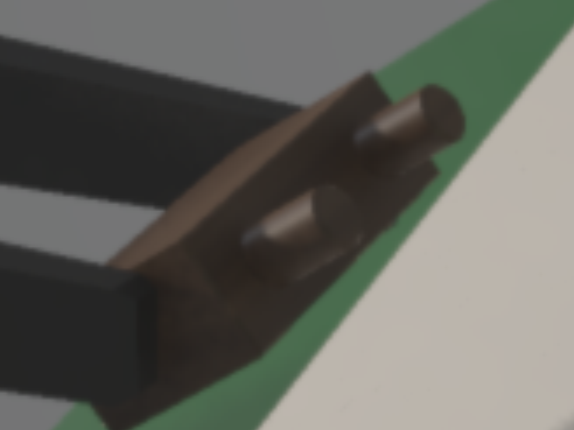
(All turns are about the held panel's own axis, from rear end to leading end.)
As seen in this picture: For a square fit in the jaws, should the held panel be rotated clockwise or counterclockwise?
Clockwise
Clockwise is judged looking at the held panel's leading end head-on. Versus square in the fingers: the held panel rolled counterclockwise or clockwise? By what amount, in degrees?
Counterclockwise, 8 deg
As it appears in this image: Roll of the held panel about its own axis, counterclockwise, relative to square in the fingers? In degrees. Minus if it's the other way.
8
